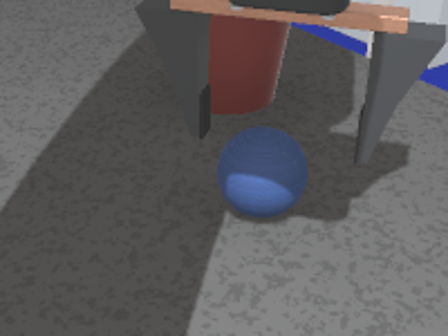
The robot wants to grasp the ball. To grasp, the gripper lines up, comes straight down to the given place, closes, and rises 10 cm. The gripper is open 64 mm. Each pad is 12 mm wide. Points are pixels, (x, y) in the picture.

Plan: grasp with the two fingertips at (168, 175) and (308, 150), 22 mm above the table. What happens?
It's held firmly, and lifts cleanly.
